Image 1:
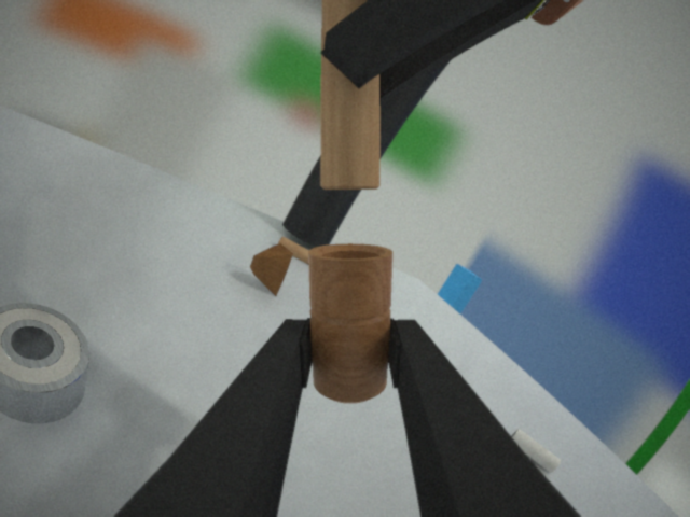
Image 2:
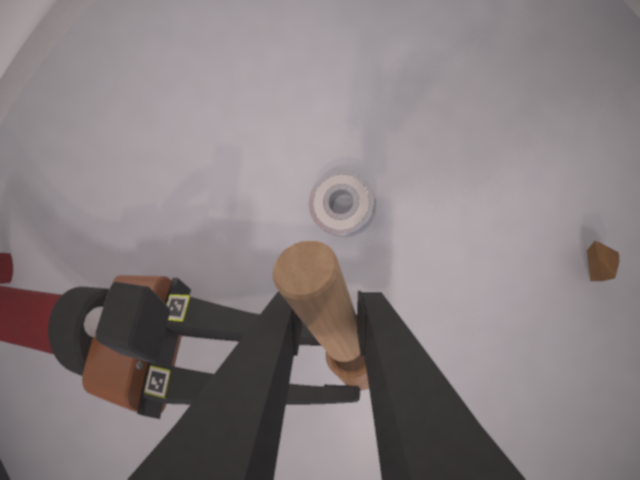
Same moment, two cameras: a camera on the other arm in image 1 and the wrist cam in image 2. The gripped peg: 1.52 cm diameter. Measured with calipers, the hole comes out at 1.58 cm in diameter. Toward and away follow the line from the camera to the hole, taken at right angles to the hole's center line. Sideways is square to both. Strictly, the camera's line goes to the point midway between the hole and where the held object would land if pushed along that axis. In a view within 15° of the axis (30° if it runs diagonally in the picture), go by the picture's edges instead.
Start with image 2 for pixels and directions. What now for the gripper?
It's lined up and straight, so guide it straight in.
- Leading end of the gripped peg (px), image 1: (350, 189)
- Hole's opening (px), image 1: (350, 251)
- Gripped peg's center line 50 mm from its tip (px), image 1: (349, 11)
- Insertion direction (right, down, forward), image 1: [0.00, 0.98, 0.22]
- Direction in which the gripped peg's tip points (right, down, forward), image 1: [0.00, 0.98, 0.22]
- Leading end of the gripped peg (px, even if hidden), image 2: (345, 343)
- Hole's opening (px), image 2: (350, 353)
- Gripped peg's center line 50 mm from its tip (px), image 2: (314, 287)
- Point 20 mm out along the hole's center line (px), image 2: (343, 340)
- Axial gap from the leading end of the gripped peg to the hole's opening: 1.65 cm
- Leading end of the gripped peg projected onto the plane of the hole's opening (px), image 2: (350, 353)
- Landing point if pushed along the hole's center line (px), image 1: (350, 251)
